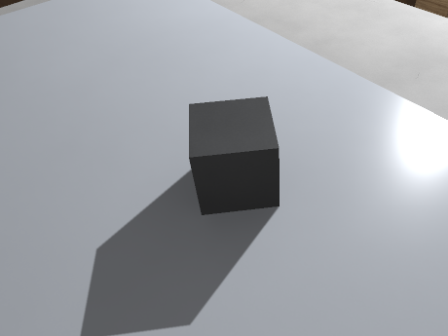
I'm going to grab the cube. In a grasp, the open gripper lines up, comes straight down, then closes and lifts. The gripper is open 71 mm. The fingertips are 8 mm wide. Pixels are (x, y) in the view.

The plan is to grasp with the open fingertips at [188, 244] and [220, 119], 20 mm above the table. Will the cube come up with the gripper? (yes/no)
yes
